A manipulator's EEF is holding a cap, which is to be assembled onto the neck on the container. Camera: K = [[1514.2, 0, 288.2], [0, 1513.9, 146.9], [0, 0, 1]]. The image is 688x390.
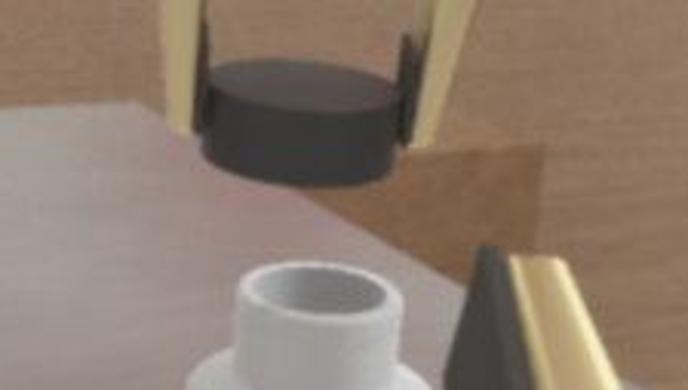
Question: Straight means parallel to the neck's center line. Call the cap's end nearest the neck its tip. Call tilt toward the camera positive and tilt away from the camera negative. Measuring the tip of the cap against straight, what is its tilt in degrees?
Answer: -2°

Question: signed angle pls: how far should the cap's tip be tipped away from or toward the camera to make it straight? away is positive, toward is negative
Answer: -2°

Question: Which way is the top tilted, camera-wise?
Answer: Toward the camera.

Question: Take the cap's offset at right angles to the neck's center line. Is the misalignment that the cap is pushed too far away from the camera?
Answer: No

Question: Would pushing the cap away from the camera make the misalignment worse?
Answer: No

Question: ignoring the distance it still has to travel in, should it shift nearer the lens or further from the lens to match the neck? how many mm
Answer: further from the lens, 5.7 mm

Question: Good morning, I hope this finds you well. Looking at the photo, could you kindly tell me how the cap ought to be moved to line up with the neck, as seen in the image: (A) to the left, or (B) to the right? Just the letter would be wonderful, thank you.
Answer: B
